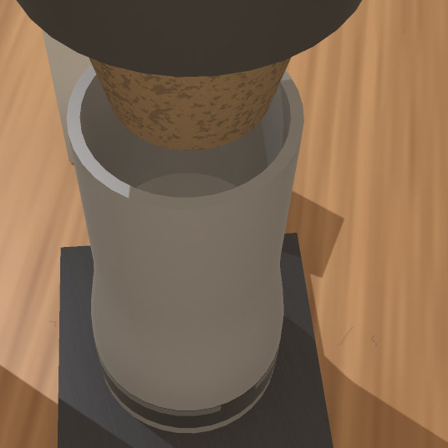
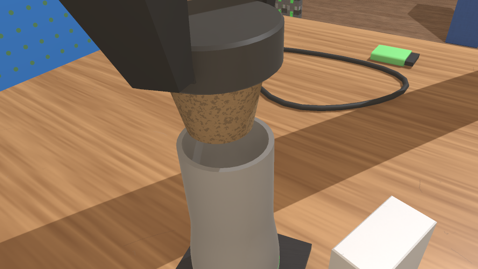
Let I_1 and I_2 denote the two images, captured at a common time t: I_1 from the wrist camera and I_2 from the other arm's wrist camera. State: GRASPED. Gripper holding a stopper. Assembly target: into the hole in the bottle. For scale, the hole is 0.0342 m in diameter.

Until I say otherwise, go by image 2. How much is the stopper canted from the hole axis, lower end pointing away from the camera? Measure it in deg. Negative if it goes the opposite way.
0
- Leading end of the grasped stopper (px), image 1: (190, 85)
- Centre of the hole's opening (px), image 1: (185, 111)
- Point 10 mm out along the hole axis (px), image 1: (185, 67)
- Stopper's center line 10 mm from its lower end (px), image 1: (189, 37)
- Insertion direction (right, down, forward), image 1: [-0.01, 0.54, 0.84]
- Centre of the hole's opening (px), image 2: (225, 139)
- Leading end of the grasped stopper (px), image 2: (219, 123)
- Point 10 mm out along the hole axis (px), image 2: (223, 117)
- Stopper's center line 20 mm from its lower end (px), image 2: (215, 76)
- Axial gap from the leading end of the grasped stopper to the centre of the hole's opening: 7 mm
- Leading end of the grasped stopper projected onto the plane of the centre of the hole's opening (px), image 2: (221, 139)
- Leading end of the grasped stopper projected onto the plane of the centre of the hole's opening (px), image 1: (190, 117)
